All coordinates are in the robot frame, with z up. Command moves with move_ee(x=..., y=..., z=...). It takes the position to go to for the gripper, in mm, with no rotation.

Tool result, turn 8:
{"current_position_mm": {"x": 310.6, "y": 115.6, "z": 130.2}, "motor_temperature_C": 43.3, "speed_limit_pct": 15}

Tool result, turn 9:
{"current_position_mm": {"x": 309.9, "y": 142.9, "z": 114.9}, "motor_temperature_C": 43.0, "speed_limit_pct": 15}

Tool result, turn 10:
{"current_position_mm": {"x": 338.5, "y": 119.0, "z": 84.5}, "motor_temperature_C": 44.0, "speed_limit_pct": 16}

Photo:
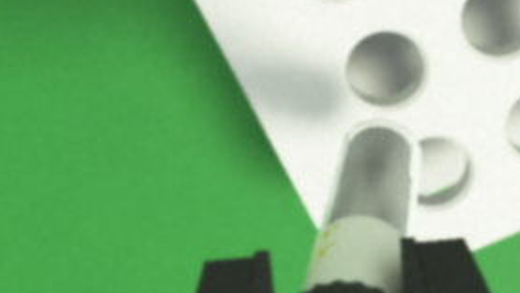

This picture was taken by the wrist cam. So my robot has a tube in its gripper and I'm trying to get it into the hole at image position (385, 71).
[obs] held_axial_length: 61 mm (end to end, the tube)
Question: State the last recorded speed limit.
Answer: 16%
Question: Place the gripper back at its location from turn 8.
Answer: move_ee(x=310.6, y=115.6, z=130.2)
